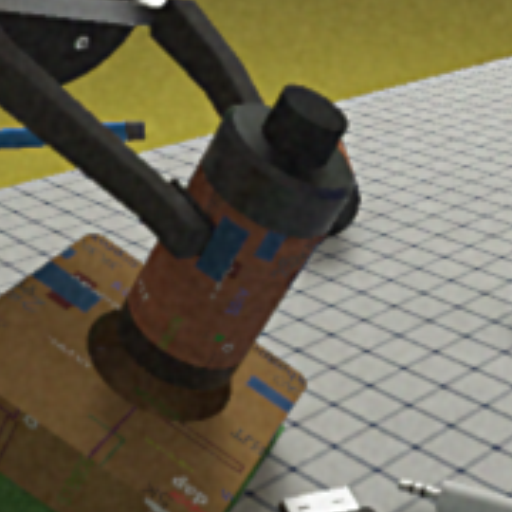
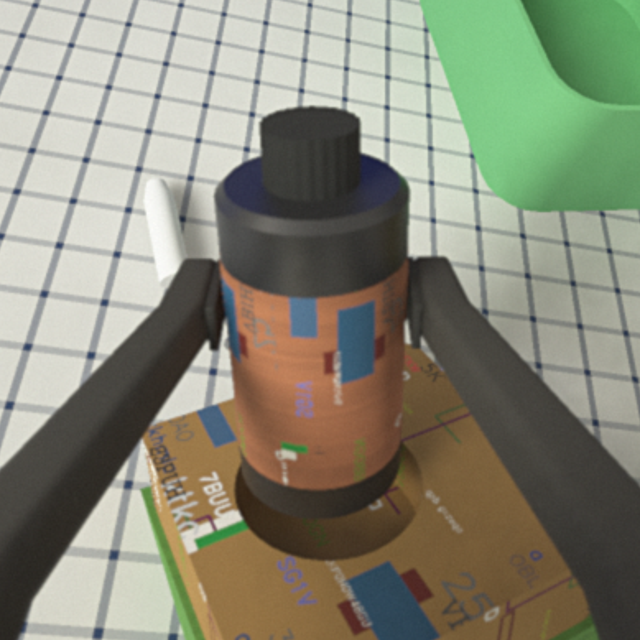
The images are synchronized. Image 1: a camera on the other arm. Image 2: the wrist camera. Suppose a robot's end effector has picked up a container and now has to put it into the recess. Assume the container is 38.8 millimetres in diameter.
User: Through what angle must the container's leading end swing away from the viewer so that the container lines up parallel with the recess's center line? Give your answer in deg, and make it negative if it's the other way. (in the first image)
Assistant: 0
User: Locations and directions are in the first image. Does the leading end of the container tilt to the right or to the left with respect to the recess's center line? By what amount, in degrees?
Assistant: 0°
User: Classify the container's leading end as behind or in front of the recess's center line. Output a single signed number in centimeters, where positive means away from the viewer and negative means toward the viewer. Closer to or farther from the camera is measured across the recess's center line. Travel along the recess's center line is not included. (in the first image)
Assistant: +0.1
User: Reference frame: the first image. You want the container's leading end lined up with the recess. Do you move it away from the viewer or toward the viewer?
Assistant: toward
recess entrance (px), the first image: [161, 362]
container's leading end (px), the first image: [174, 346]
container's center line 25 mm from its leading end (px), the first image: [210, 285]
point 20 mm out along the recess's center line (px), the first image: [189, 315]
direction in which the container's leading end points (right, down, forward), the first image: [-0.48, 0.69, 0.54]
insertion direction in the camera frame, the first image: [-0.48, 0.69, 0.54]
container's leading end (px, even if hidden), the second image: [321, 461]
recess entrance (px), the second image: [328, 480]
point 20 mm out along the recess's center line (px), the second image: [327, 419]
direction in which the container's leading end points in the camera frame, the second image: [0.01, 0.88, 0.48]
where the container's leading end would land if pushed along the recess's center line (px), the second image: [321, 480]
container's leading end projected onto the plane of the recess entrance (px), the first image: [165, 361]
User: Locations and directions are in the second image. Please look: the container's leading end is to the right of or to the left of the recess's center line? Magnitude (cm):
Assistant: 0.2 cm left
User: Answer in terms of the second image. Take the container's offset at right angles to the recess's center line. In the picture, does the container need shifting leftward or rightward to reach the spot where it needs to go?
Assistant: It needs shifting rightward.
